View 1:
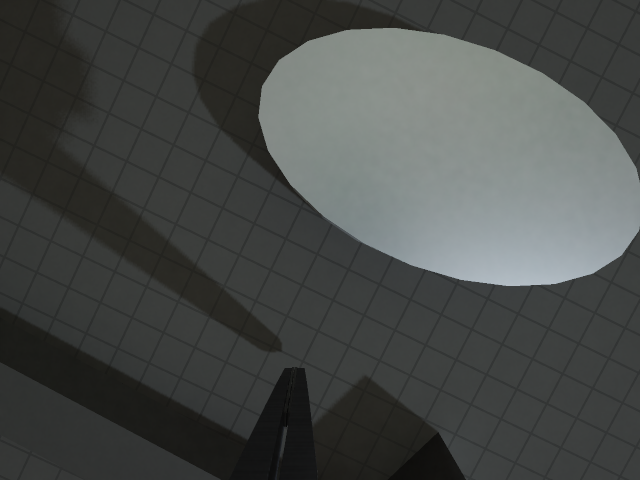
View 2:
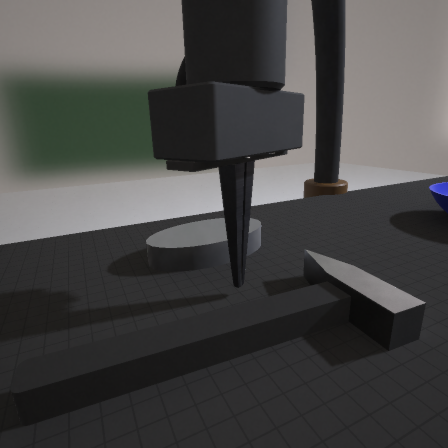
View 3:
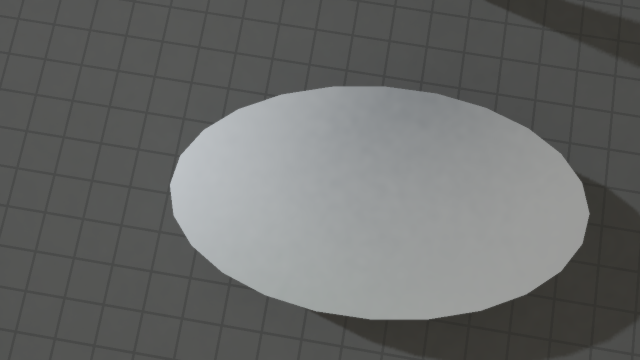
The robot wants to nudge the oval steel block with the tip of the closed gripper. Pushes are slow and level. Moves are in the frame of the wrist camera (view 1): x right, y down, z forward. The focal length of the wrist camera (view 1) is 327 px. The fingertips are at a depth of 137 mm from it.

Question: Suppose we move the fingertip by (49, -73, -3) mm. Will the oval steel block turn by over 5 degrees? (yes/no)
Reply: no
